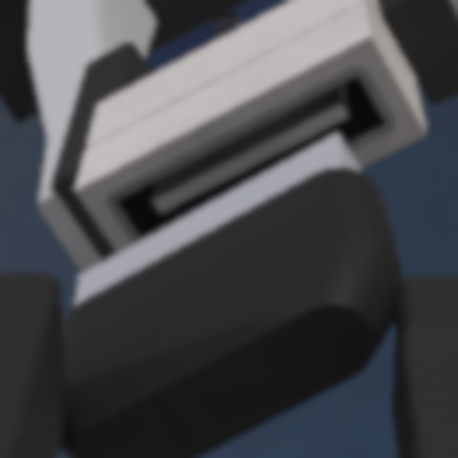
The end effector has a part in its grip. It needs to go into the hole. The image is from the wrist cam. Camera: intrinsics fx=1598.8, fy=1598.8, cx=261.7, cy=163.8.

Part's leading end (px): x=221, y=226
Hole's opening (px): x=249, y=162
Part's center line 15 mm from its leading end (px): x=222, y=304
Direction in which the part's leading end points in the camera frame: [-0.03, -0.40, 0.92]
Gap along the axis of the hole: 16.2 mm
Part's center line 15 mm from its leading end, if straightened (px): x=216, y=308
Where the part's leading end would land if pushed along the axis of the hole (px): x=226, y=153

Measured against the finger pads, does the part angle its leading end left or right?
Left

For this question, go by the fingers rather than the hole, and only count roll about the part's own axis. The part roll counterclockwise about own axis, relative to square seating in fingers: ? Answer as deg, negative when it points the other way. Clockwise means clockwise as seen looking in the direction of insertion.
31

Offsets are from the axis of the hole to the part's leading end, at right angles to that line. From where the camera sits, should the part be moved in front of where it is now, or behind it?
behind

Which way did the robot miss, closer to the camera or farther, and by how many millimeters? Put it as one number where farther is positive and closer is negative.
-0.8 mm

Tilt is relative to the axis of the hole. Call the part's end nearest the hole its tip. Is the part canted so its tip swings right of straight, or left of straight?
Left

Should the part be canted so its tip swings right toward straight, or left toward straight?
Right

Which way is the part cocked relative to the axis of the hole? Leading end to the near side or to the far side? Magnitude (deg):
1° to the far side

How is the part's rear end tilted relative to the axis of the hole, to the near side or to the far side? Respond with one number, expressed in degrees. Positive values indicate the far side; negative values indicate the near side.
-1
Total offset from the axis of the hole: 2.5 mm
